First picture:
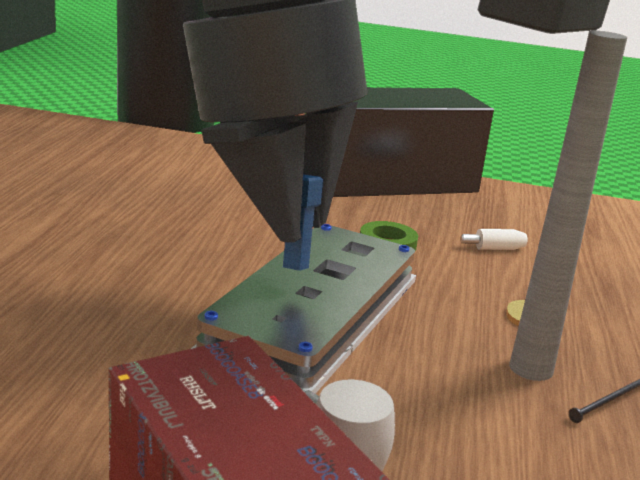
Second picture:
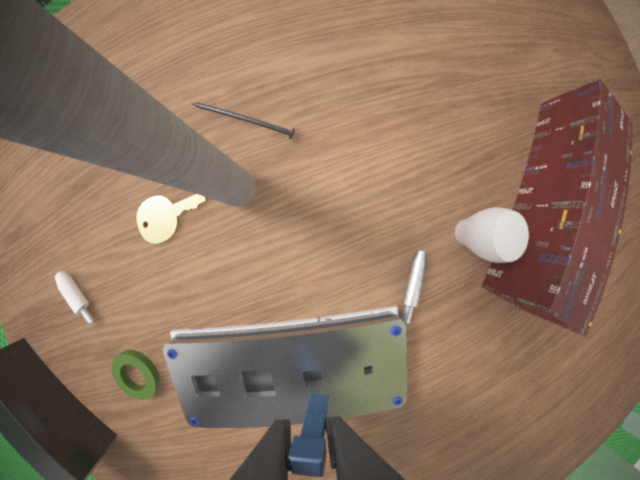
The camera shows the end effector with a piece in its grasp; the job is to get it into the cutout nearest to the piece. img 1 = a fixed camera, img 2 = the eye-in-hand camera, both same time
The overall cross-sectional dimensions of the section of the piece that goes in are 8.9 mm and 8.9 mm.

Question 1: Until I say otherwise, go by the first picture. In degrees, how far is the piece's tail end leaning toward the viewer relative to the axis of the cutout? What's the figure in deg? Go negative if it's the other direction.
-13.8
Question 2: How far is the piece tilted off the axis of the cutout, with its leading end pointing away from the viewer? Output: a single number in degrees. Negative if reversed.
-13.8
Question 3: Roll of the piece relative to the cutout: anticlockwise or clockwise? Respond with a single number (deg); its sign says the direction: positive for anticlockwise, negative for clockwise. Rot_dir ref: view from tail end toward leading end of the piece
-4.7
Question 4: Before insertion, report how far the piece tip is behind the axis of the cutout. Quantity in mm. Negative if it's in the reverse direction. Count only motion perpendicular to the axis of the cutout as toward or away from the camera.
1.0
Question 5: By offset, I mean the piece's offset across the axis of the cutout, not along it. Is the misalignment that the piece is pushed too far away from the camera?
Yes
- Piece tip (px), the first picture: (295, 267)
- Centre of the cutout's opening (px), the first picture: (308, 292)
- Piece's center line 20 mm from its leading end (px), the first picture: (299, 223)
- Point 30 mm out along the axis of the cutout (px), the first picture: (314, 231)
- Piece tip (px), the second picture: (319, 401)
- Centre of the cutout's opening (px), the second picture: (313, 378)
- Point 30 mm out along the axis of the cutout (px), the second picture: (317, 414)
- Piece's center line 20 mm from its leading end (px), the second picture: (313, 430)
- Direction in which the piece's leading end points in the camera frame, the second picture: [0.12, -0.19, 0.97]
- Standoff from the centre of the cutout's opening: 11.3 mm
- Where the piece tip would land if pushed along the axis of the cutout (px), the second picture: (318, 388)
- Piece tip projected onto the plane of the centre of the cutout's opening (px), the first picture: (293, 290)
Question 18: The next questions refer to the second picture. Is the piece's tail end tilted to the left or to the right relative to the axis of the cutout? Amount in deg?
Left, 12.3 degrees
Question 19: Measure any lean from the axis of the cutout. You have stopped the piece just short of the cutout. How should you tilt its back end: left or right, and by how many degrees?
Right, 12.3°
